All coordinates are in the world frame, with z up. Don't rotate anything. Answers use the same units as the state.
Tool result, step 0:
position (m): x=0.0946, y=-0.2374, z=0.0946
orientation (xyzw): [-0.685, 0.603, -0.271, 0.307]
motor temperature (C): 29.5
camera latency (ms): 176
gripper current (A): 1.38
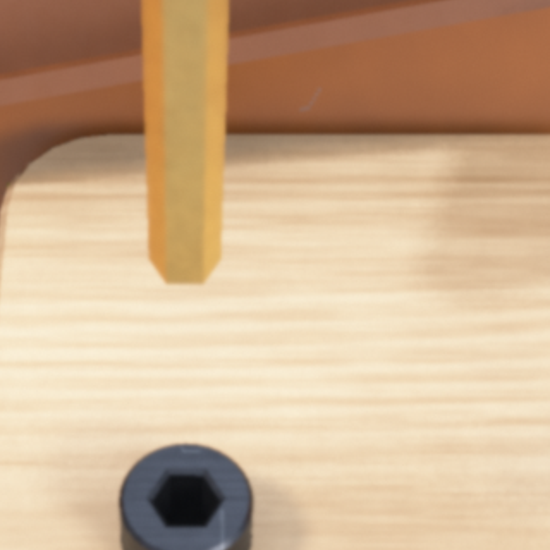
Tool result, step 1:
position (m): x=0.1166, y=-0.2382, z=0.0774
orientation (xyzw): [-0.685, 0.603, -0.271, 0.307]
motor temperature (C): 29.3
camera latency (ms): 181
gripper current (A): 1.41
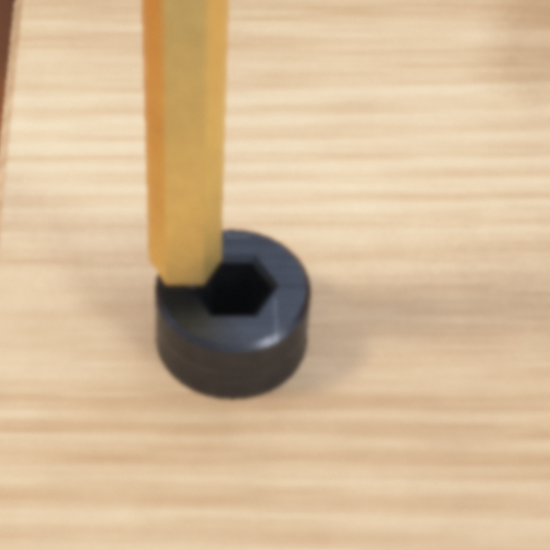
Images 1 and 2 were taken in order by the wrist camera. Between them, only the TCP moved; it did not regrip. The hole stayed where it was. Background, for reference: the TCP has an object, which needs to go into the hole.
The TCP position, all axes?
x=0.1166, y=-0.2382, z=0.0774

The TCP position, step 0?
x=0.0946, y=-0.2374, z=0.0946
